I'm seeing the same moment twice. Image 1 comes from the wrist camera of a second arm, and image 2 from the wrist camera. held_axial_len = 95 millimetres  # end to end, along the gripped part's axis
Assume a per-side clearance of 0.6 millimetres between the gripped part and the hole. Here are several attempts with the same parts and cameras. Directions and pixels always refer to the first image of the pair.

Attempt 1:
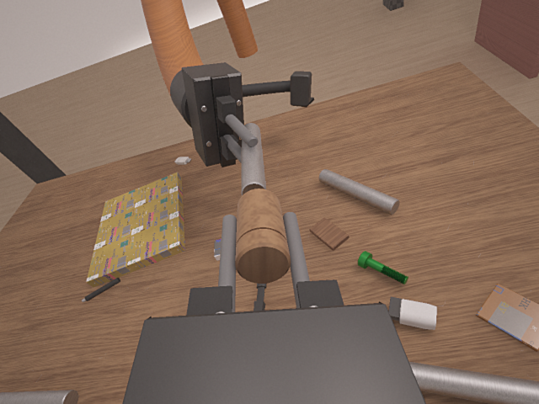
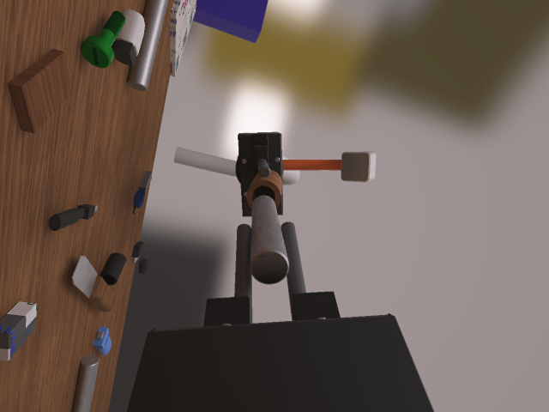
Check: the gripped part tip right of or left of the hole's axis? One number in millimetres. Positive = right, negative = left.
-3

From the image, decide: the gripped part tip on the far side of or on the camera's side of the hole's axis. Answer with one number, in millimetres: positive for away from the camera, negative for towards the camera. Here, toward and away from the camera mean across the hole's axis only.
-1

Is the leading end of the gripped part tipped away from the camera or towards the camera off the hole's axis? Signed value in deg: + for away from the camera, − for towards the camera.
6

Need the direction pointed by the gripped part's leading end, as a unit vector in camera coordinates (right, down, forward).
[0.08, 0.63, -0.77]

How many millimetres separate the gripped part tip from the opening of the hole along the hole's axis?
16 mm

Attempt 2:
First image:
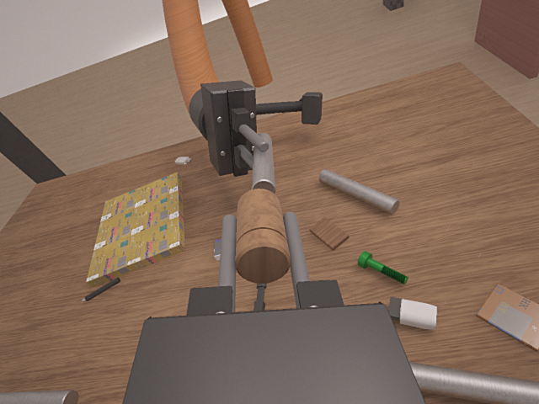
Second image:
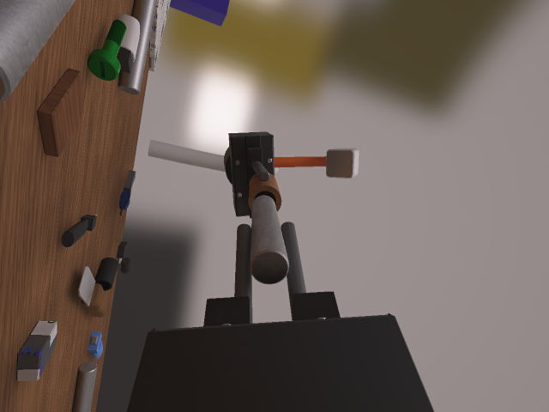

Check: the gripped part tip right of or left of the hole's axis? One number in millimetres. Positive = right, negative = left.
4

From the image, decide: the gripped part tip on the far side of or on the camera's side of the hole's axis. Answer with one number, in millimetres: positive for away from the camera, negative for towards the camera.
2

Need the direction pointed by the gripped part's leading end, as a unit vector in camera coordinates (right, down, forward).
[0.03, 0.55, -0.83]

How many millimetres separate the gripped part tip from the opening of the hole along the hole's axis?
23 mm

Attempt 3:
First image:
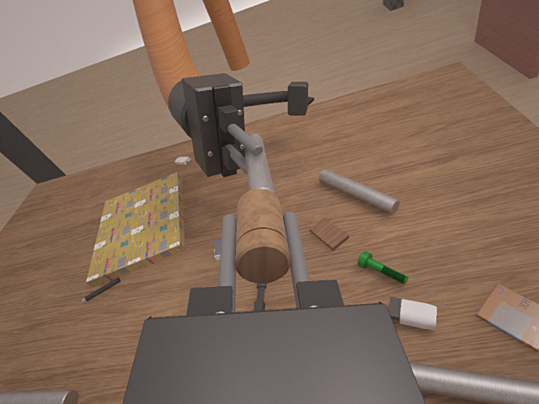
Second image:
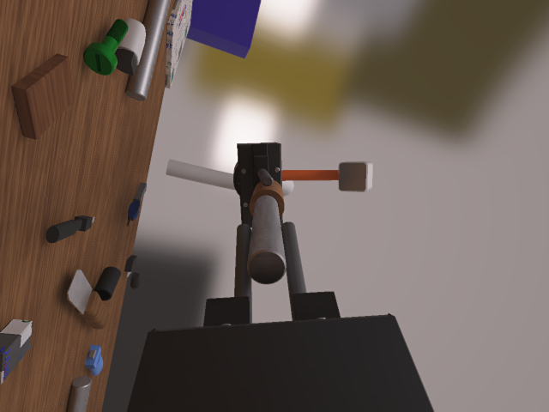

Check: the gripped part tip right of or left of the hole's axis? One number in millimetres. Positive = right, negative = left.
3

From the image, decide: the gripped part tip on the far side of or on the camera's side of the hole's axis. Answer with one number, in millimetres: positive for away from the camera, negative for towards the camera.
0

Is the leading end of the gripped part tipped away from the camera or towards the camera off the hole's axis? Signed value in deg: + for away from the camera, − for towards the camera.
2

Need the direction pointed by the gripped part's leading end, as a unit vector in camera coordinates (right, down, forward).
[0.11, 0.57, -0.81]

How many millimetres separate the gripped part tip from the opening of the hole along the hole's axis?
10 mm

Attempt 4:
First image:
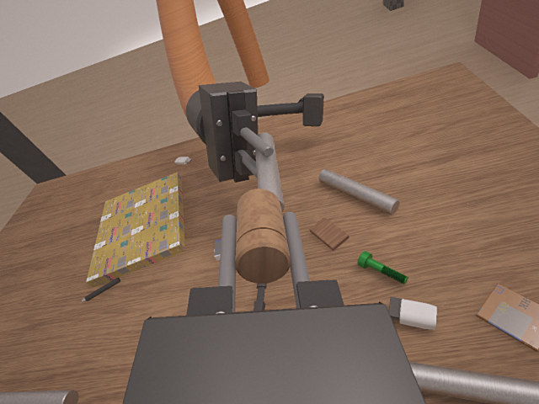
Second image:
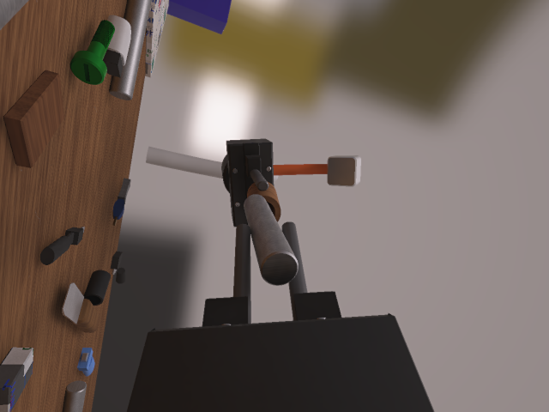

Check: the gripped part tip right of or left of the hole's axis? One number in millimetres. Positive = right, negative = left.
8

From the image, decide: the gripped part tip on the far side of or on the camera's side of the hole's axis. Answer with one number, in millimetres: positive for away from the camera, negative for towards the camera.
6

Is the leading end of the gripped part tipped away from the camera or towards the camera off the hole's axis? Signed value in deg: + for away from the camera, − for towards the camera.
6

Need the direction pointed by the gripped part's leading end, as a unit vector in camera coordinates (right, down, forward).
[0.07, 0.64, -0.77]

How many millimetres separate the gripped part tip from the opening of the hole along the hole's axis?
8 mm

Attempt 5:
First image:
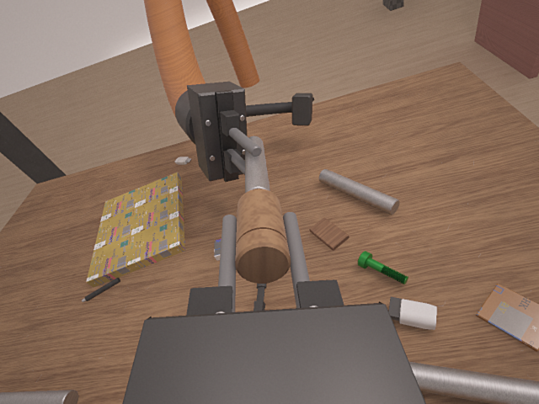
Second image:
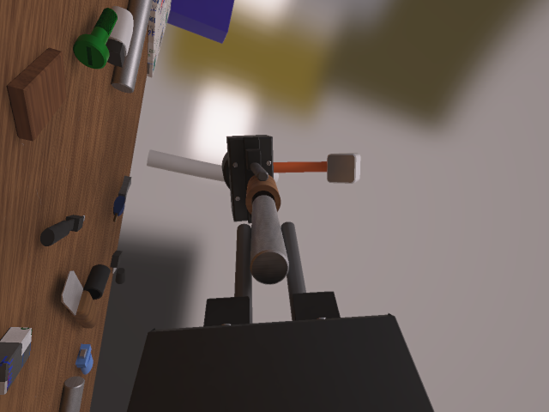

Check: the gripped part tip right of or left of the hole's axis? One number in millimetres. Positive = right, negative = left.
0

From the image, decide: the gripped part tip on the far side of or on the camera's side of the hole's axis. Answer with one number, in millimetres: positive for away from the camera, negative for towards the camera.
0

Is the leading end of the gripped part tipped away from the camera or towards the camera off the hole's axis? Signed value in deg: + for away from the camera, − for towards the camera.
0

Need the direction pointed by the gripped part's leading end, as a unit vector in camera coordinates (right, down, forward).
[0.08, 0.55, -0.83]

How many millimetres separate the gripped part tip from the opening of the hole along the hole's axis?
11 mm
